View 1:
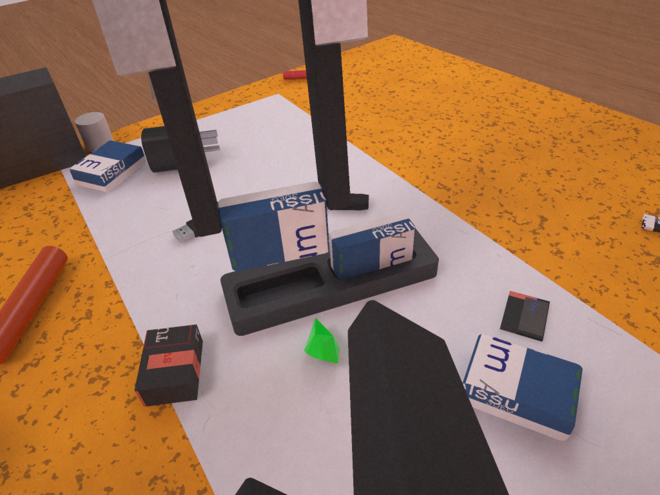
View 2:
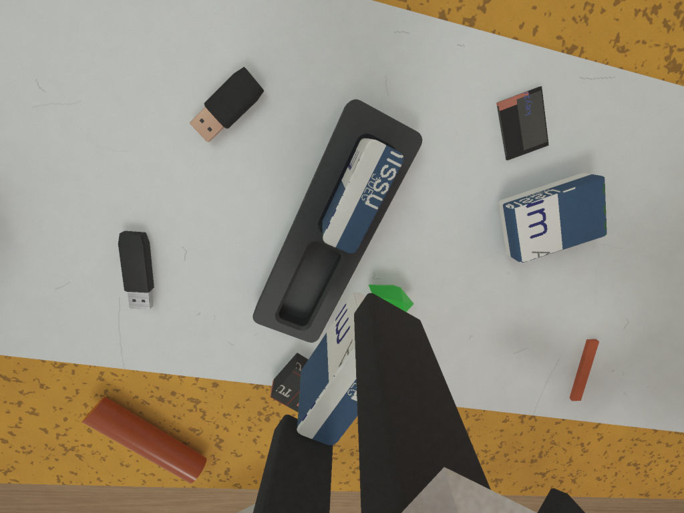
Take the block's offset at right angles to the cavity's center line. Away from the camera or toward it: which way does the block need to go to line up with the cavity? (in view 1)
away
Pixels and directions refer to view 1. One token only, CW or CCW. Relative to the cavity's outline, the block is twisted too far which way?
CW
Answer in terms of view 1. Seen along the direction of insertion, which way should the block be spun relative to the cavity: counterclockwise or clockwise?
It should be spun counterclockwise.
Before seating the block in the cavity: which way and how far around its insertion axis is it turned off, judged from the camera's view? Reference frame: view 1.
clockwise 5°
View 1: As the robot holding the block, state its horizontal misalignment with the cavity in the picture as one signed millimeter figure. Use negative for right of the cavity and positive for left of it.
-3 mm
